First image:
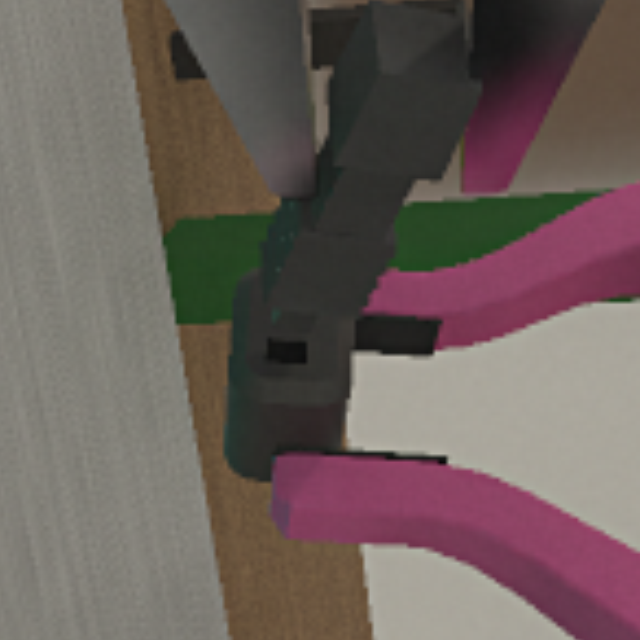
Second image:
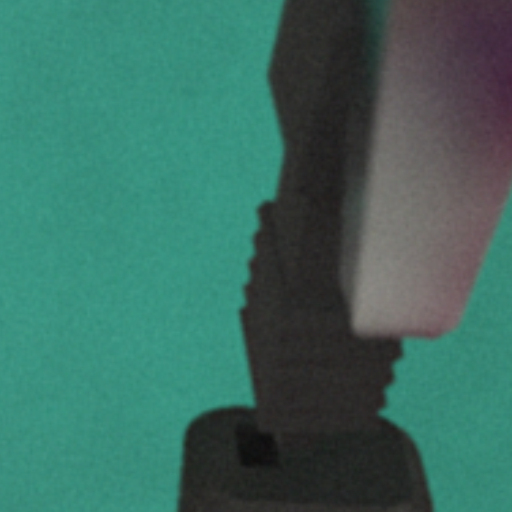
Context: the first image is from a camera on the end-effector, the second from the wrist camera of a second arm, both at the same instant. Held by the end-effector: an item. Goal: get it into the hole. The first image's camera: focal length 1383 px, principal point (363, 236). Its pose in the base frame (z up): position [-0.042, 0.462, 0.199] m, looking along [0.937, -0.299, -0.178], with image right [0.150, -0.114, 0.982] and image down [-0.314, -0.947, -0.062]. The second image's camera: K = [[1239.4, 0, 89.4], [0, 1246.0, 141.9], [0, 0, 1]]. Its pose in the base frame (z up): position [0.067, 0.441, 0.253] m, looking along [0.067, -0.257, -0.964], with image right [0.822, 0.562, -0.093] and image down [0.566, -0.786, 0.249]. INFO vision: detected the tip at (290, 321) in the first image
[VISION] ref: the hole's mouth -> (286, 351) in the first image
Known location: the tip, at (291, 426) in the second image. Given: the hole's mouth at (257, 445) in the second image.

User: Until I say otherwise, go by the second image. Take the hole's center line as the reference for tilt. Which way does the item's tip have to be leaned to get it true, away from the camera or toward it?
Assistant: Toward

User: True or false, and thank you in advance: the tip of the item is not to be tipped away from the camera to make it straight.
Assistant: True

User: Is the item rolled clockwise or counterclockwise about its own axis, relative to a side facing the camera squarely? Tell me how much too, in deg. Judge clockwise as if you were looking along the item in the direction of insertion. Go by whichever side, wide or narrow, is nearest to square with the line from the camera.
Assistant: Counterclockwise, 21 degrees
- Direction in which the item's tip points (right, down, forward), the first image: [-0.32, 0.62, 0.72]
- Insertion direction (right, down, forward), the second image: [-0.03, 0.86, 0.52]
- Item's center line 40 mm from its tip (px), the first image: (413, 69)

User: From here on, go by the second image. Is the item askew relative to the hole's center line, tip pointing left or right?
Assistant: Left

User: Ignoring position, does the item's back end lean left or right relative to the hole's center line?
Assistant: Right
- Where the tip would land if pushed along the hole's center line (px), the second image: (288, 448)

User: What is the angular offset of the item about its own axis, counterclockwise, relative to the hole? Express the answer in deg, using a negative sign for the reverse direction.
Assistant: 5
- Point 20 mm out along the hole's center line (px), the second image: (285, 238)
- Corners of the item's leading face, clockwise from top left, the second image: (269, 404), (304, 403), (314, 449), (278, 450)
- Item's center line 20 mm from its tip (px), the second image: (333, 255)
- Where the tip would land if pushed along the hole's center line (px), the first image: (289, 334)

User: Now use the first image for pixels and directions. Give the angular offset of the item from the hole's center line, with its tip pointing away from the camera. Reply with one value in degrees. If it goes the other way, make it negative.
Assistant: -1

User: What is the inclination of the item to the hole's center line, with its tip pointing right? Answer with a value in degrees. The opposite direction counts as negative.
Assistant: -12
